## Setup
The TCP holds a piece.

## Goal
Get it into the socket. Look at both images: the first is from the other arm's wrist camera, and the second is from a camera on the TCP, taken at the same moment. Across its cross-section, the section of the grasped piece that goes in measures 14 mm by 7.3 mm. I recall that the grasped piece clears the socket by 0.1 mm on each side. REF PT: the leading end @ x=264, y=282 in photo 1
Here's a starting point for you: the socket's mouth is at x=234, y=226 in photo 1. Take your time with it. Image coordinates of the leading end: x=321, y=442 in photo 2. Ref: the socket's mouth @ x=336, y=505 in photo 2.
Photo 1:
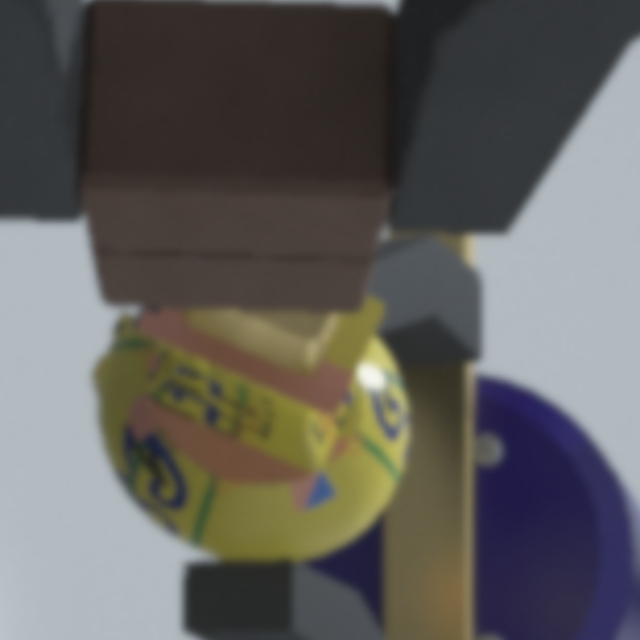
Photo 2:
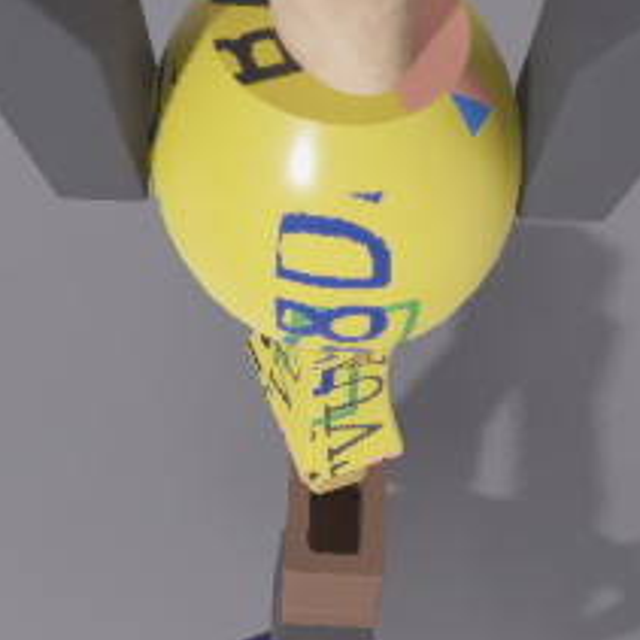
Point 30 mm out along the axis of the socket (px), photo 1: x=231, y=336
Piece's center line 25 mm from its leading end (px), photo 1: x=258, y=354
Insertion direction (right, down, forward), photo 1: [0.02, -0.28, -0.96]
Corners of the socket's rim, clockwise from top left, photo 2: x=311, y=459, x=364, y=462, x=362, y=554, x=307, y=551
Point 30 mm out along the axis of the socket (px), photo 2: x=348, y=392
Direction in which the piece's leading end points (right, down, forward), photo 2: [-0.03, 0.60, 0.80]
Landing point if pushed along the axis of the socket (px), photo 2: x=314, y=523
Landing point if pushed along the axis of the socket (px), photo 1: x=272, y=191
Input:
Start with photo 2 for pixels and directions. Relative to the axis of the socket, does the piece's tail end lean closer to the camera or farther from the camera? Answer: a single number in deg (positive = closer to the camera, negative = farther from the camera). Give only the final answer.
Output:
0
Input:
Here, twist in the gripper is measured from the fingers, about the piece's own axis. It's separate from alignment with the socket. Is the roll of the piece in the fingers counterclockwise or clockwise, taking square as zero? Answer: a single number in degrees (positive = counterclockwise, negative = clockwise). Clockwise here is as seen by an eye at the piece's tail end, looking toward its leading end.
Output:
23
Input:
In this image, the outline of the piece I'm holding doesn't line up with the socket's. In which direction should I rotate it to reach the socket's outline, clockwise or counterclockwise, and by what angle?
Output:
Clockwise, 23°.
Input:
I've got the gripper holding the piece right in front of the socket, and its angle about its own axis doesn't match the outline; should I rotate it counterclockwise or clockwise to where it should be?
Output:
Rotate it 23° clockwise.
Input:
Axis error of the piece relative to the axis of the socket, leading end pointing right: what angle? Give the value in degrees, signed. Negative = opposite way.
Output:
1
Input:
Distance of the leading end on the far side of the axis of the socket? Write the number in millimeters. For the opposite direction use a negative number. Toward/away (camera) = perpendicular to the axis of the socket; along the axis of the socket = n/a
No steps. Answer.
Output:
-3.0
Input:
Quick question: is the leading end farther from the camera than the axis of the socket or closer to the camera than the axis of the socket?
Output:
Closer
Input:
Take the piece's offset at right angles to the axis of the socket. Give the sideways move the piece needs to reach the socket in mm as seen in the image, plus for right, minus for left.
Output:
+2.8 mm
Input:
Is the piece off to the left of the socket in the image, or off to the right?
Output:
It's off to the left.
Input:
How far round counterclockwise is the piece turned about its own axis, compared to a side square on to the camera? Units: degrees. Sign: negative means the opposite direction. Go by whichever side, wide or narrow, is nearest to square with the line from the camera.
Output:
23
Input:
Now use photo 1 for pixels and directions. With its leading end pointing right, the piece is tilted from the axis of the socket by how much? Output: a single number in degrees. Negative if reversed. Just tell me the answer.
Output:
0
